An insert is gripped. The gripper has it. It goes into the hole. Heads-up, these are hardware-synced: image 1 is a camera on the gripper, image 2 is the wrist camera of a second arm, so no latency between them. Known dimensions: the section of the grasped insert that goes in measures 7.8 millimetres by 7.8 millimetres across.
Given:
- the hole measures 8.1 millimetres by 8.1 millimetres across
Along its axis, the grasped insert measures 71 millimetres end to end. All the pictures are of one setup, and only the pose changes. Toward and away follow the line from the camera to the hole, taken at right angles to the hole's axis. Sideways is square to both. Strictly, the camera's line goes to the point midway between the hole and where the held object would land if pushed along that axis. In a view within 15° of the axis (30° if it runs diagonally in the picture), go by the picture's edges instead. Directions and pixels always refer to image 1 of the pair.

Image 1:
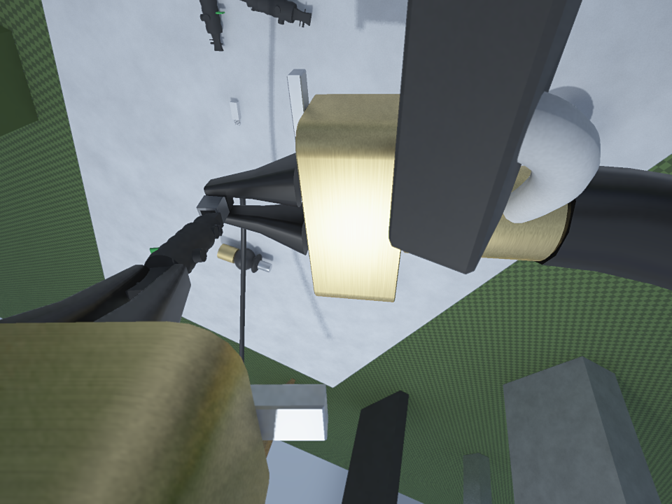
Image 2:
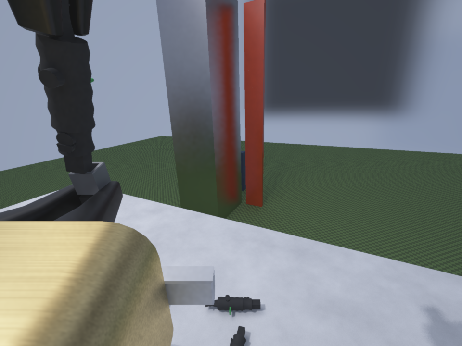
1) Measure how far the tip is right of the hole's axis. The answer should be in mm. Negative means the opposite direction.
3.2

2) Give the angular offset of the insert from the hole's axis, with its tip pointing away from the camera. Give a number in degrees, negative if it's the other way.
13

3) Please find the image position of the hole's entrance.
(209, 216)

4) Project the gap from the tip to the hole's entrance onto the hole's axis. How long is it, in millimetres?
1.2 mm

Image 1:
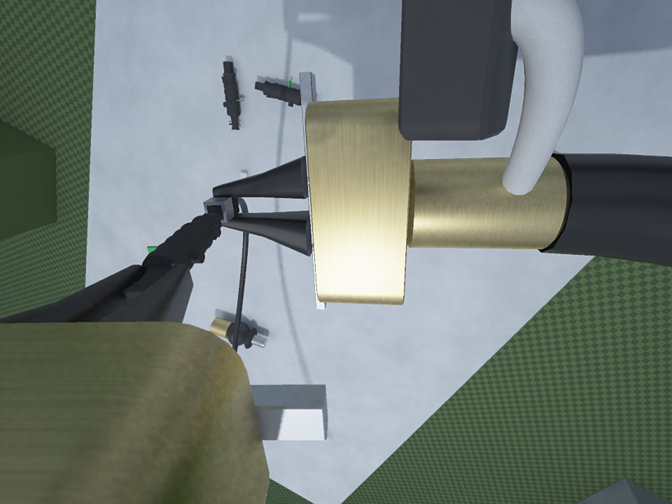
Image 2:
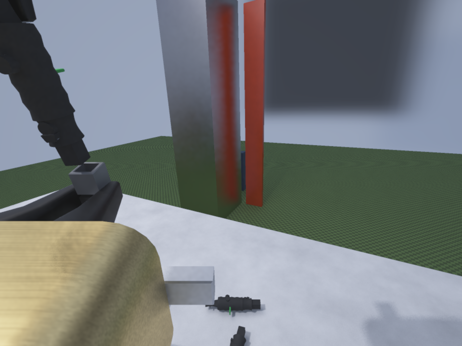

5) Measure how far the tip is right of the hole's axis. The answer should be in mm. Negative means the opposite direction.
0.1

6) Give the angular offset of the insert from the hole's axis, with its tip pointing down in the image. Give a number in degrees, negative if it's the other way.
-4

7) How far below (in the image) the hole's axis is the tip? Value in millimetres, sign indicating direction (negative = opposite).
3.0

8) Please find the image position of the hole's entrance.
(215, 212)

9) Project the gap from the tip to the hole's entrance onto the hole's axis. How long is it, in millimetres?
3.2 mm

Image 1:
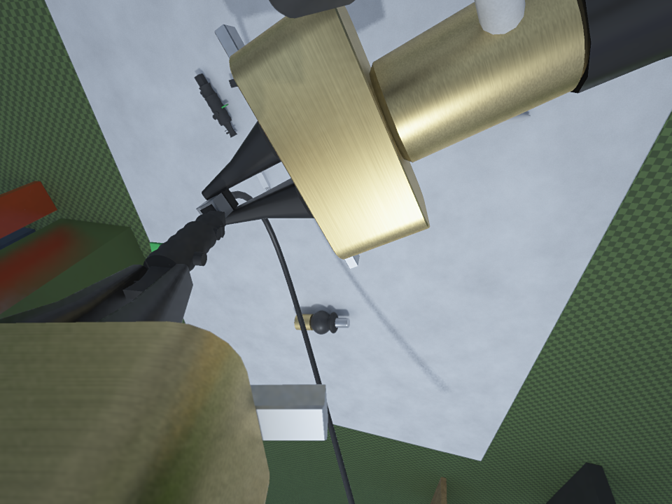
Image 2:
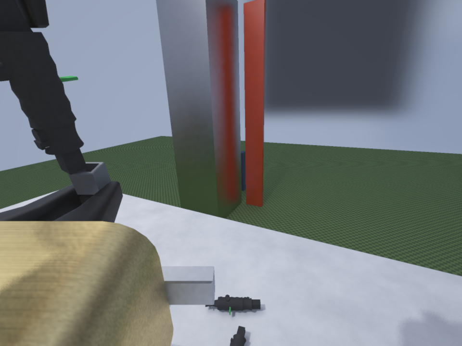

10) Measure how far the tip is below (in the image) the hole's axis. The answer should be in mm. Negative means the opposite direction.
4.3

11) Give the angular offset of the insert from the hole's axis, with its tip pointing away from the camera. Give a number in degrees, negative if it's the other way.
0

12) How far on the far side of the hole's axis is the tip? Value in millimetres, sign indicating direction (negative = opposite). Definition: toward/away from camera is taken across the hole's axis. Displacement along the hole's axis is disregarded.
-2.2

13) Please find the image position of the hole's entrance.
(210, 213)

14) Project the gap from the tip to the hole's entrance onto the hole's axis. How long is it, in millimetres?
0.9 mm
